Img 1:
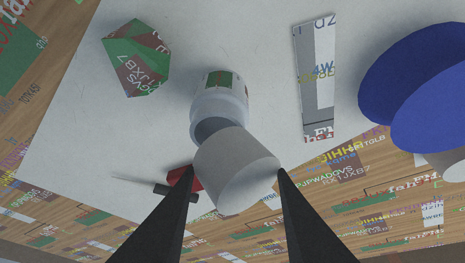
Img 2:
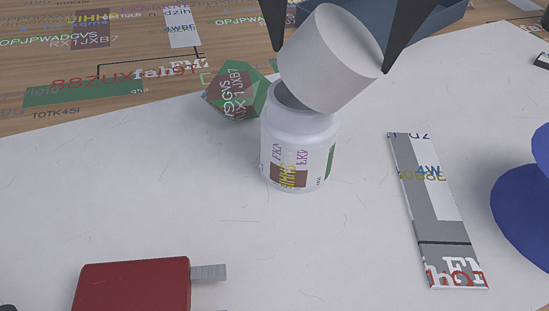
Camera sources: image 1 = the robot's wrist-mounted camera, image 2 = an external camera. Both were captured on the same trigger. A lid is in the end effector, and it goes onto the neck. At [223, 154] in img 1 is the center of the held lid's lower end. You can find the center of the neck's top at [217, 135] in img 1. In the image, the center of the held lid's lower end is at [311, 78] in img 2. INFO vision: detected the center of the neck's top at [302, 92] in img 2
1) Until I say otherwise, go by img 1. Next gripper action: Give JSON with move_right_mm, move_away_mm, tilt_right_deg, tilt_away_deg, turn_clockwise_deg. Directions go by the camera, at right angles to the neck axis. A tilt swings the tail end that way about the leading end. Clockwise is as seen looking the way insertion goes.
{"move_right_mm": -4.9, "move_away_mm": -4.0, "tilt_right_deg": -34, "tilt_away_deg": 5, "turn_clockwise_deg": 0}
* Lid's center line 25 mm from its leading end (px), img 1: [247, 183]
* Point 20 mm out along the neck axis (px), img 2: [306, 58]
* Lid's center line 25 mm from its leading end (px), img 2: [346, 44]
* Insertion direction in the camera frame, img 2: [-0.04, 0.73, 0.69]
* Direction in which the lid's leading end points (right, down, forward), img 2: [-0.56, 0.47, 0.68]
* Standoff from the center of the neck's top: 12 mm
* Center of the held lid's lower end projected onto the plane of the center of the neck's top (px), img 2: [308, 99]
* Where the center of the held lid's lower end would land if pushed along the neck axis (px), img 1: [224, 140]
